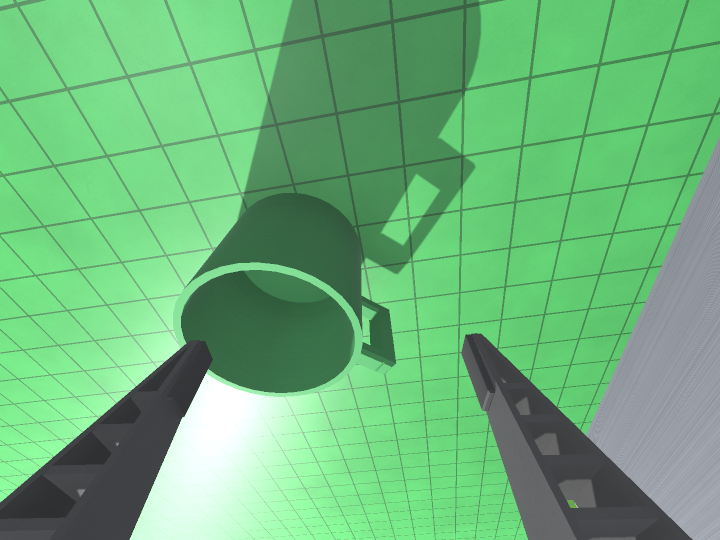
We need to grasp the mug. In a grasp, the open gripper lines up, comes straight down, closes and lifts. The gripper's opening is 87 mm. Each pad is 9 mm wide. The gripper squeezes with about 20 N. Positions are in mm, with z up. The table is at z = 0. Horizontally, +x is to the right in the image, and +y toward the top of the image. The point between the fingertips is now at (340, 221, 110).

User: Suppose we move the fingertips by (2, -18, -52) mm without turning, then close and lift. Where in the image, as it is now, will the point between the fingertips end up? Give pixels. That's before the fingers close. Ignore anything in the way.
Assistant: (347, 295)

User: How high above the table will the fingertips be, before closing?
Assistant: 58 mm

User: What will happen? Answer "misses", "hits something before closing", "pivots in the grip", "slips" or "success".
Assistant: success

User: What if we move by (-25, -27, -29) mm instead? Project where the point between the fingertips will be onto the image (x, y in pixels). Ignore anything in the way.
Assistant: (289, 340)

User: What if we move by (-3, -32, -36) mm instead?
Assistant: (336, 336)

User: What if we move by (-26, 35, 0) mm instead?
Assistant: (235, 259)

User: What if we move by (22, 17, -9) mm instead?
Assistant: (400, 292)

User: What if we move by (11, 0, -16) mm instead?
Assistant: (366, 314)

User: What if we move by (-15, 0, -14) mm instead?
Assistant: (299, 319)

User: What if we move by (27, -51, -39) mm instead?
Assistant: (393, 357)

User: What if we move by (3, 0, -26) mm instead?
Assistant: (345, 299)
